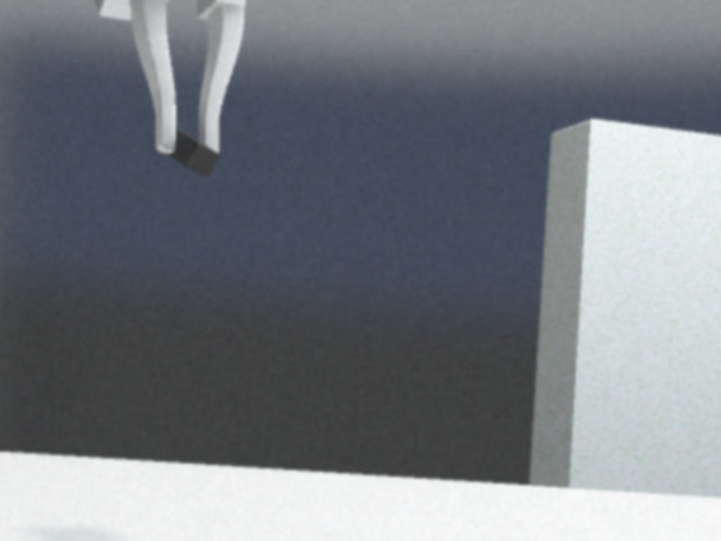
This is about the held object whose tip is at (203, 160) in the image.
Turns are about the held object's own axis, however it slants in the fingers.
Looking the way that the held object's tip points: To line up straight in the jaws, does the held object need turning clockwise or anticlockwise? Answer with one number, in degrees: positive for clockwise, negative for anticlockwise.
18

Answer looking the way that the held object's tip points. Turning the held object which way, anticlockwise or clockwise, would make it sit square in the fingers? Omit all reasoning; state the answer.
clockwise
